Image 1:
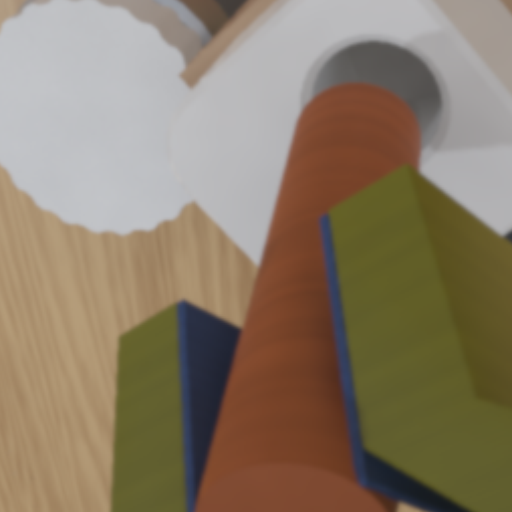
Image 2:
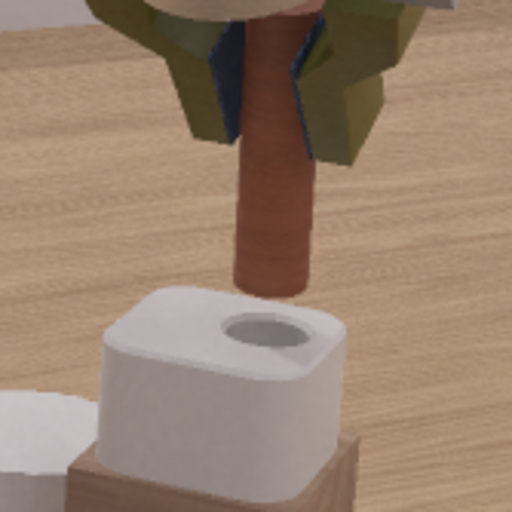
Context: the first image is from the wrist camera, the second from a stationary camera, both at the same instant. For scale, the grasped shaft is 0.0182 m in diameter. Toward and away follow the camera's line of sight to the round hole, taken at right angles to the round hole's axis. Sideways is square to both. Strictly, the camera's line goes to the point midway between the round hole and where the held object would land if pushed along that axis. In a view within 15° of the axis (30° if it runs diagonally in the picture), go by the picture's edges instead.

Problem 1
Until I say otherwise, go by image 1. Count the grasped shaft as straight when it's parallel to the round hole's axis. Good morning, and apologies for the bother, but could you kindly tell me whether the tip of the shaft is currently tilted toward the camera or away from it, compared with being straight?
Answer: Toward
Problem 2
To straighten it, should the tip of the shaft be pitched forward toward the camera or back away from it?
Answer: The tip should be pitched back away from the camera.
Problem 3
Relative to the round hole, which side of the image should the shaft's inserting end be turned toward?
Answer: Right
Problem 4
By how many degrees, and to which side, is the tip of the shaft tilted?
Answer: 8° to the left
